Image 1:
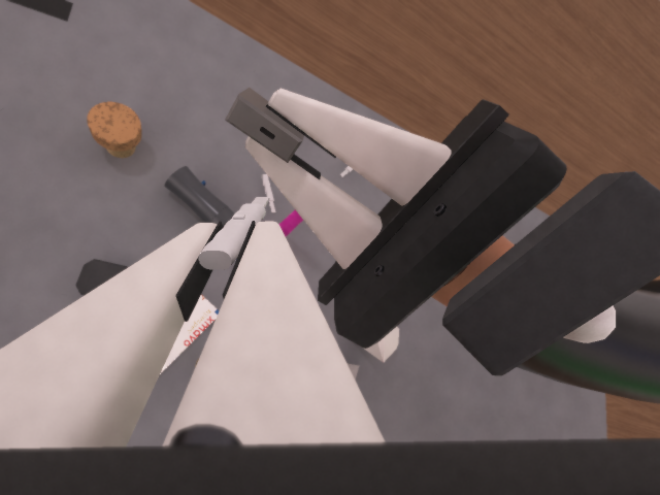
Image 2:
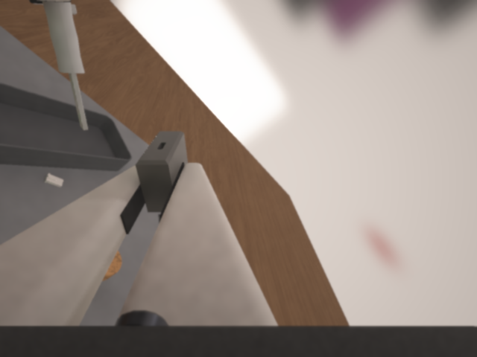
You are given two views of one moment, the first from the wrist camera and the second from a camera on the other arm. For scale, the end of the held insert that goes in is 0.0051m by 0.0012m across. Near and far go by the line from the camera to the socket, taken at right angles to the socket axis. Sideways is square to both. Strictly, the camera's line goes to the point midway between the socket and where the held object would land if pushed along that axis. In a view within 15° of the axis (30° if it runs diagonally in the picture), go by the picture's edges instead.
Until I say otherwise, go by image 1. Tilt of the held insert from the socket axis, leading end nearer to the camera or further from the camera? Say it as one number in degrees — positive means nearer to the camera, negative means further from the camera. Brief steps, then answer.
If it were straight, the held insert would be seen about 26° from end-on
It's seen about 21° from end-on
Its rear end leans 26 - 21 = 5° nearer to the camera, so its leading end points further from the camera
Final answer: -5
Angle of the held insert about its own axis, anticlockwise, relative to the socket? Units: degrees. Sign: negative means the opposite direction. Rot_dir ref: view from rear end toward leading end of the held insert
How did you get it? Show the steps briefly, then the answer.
Across its leading end, its midline runs from (256, 198) to (270, 198)
Matched to the socket, that would run from (257, 194) to (269, 202)
So it's rolled about 38° anticlockwise
Final answer: 38
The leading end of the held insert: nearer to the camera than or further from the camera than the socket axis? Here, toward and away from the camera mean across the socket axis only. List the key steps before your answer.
Image 1: leading end at (263, 198), socket at (267, 133)
Image 2: leading end at (84, 127), socket at (161, 145)
Let g be the gap along the axis, d the offset away from image 1's camera, and s the offset to the right in image 1
s ≈ 8.4 mm
In image 1 it looks 19.7 mm out along the axis: 0.28 g + 0.95 d - 0.11 s = 19.7
In image 2 it looks 7.8 mm out along the axis: 0.92 g + 0.09 d - 0.39 s = 7.8
Solving: g = 10.2 mm, d = 18.7 mm
Final answer: Further
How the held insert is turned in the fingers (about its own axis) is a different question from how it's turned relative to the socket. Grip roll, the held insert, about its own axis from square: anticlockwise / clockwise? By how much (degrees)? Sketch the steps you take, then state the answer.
Across its leading end, its midline runs from (256, 198) to (270, 198)
Square in the fingers, that would run from (256, 198) to (270, 198)
So it's rolled about 0°
Final answer: 0°
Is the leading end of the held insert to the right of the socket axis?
Yes
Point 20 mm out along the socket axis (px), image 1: (257, 148)
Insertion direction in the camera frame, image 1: [0.00, -0.54, 0.84]
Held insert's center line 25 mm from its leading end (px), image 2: (61, 24)
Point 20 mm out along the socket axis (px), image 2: (150, 84)
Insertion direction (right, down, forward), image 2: [0.00, 0.84, 0.55]
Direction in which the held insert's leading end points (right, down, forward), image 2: [-0.07, 0.89, 0.45]
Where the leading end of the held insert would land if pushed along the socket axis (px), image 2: (95, 159)
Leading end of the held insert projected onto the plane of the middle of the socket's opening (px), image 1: (267, 187)
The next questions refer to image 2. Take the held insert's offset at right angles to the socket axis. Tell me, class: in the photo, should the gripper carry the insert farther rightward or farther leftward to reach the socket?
It should carry it farther rightward.
